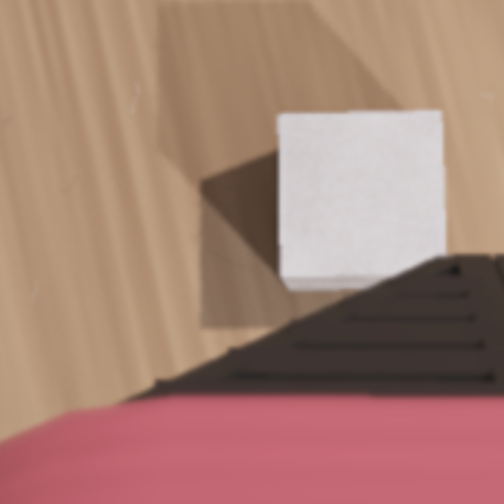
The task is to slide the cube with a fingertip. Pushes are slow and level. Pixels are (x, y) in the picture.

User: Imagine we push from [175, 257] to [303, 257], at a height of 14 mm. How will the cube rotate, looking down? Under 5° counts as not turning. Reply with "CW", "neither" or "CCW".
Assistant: CCW
